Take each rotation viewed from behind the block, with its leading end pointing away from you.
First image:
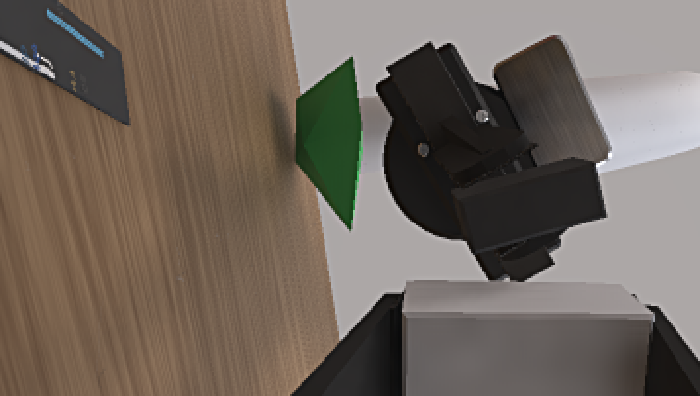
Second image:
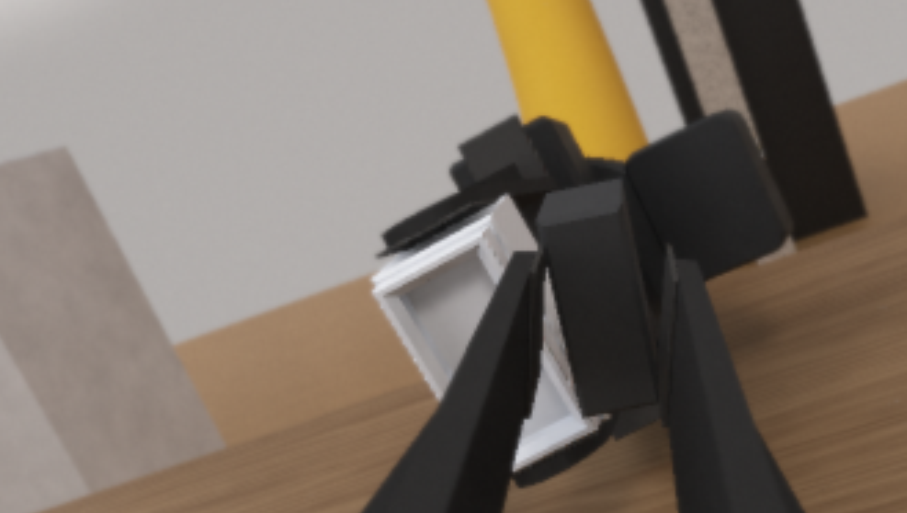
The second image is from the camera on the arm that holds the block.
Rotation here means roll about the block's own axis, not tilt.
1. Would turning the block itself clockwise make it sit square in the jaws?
yes
